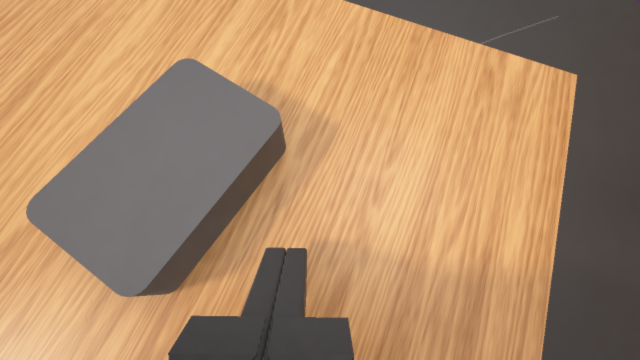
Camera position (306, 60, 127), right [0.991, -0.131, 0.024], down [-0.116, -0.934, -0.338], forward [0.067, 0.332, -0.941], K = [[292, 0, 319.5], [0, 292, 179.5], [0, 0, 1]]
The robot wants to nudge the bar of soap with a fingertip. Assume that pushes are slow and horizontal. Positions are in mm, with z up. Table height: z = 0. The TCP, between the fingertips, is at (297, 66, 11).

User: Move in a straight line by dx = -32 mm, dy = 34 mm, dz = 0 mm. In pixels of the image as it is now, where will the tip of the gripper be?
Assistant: (200, 196)

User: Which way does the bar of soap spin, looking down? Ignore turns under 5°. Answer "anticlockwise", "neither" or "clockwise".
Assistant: neither
